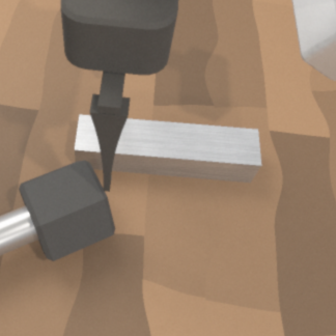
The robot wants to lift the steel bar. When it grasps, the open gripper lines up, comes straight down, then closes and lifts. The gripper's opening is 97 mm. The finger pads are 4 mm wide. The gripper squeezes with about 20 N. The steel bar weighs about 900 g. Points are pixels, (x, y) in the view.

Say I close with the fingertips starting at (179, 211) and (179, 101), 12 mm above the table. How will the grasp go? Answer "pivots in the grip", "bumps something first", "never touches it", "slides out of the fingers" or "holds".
holds
